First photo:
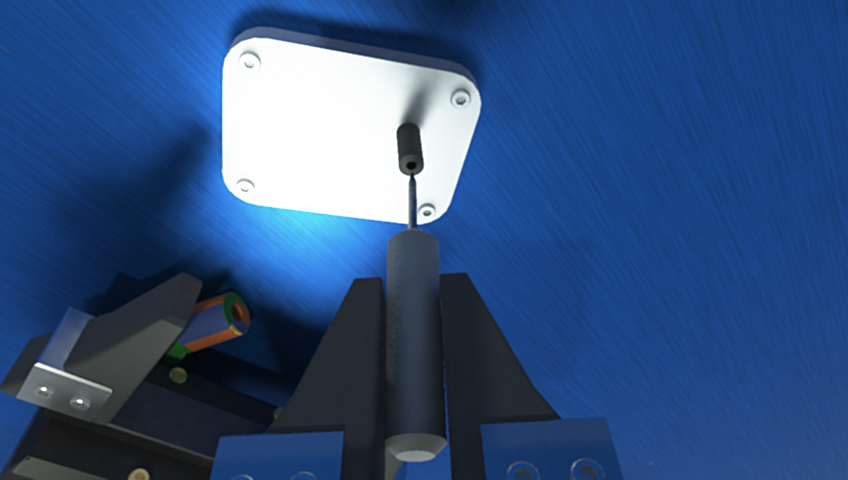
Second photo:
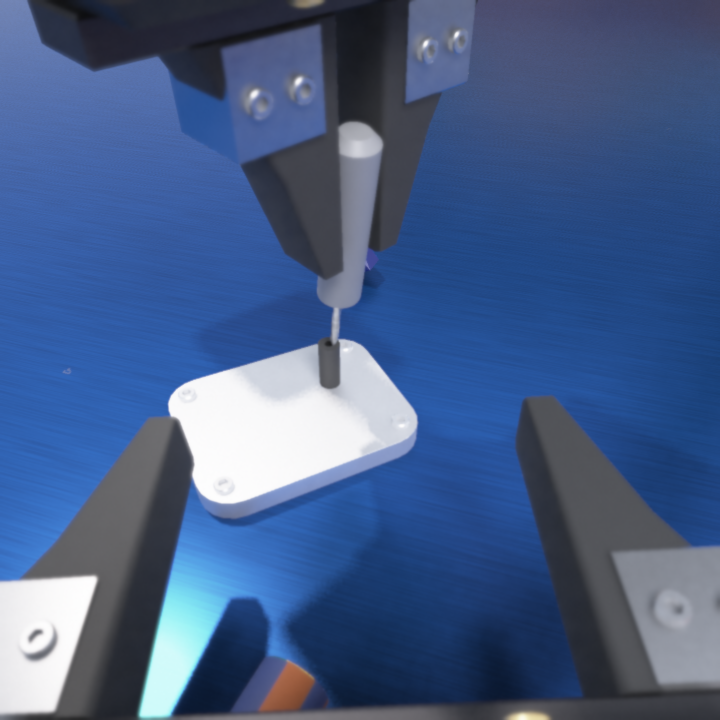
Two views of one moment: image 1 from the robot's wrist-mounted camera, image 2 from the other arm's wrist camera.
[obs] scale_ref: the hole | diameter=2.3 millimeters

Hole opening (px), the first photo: (411, 165)
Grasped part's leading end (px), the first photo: (412, 172)
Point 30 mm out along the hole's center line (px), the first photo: (421, 263)
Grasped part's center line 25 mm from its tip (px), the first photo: (413, 269)
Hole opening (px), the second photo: (328, 343)
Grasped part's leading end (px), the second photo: (333, 346)
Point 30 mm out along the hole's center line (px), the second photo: (325, 239)
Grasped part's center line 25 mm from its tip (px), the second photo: (340, 274)
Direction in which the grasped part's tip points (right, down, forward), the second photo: [-0.10, 0.62, 0.78]
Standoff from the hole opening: 0 mm
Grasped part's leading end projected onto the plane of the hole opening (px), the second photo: (333, 346)
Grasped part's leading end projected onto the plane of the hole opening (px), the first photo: (412, 171)
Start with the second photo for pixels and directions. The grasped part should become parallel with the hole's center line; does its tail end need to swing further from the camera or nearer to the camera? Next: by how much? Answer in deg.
12° further
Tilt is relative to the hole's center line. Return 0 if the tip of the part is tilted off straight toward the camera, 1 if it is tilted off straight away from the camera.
1
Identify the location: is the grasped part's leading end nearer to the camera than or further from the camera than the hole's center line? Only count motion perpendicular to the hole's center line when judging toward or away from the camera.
Nearer
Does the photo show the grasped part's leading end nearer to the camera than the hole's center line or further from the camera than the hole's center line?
Nearer
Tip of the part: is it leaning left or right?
Left.
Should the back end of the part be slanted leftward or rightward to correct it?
It should be slanted leftward.
